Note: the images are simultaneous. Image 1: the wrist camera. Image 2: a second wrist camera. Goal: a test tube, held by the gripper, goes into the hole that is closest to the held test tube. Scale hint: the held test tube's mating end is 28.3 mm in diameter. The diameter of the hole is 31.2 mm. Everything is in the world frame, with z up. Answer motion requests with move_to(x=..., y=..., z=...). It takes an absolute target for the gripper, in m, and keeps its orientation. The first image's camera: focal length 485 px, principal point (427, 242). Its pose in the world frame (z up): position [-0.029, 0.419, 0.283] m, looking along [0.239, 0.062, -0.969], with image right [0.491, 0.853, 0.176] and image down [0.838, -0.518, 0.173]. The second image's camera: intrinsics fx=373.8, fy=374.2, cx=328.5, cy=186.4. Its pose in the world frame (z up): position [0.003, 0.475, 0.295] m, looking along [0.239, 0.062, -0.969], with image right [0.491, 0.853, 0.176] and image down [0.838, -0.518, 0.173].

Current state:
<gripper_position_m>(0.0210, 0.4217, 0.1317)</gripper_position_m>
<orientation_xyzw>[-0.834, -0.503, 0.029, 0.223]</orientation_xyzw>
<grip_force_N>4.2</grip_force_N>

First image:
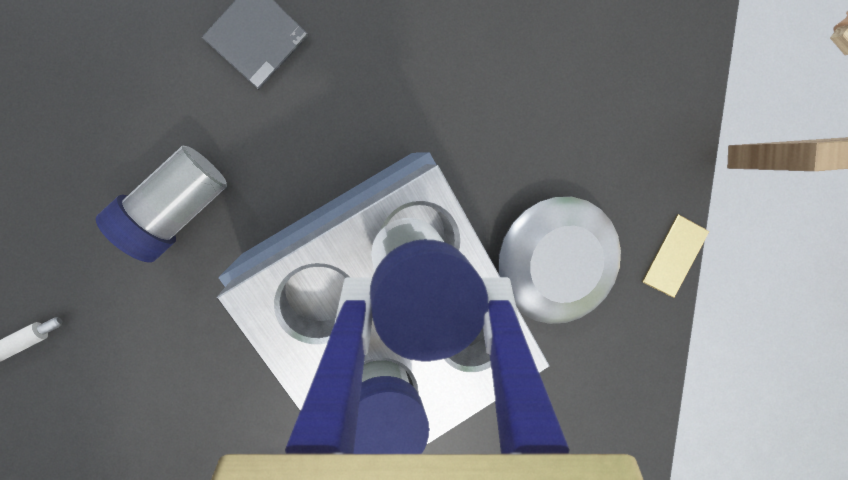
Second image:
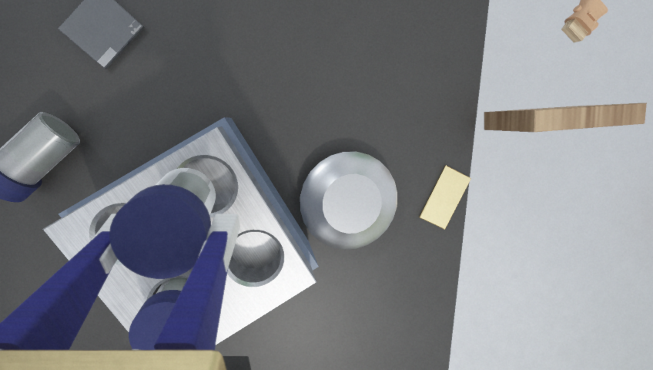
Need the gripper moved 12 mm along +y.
move_to(x=0.0210, y=0.4337, z=0.1317)
